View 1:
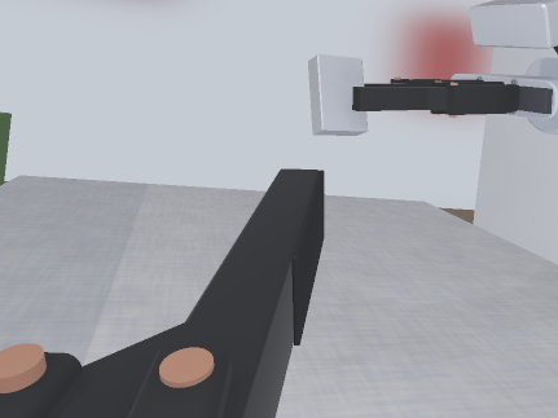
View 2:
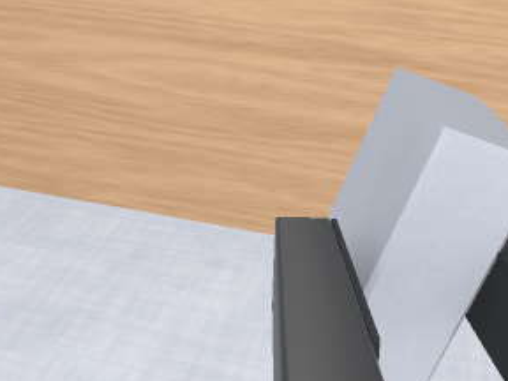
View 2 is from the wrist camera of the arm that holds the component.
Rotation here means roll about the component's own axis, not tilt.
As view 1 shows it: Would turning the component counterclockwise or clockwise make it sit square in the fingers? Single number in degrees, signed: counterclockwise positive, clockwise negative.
-19.2
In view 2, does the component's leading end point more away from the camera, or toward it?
Away
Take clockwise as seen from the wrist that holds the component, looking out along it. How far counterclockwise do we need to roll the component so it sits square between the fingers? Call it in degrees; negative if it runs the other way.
+19.2
